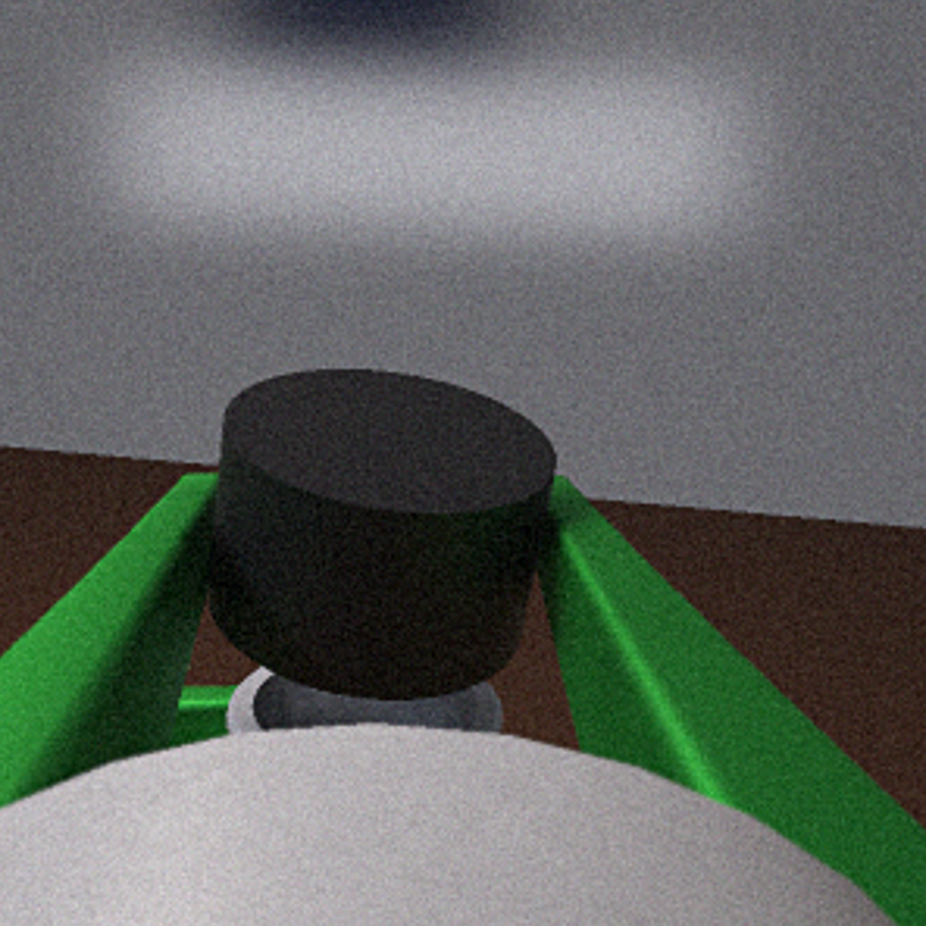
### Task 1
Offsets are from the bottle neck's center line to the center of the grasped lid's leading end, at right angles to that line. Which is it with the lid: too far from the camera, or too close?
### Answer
Too far from the camera, 2.1 mm.
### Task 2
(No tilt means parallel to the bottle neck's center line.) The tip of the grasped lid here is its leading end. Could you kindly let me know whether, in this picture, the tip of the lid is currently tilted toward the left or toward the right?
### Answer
The tip is tilted toward the left.
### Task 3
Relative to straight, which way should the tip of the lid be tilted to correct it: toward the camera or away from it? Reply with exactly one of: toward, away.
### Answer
toward
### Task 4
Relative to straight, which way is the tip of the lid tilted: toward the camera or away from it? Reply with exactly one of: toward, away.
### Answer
away
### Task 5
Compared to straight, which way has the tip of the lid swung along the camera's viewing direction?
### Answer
Away from the camera
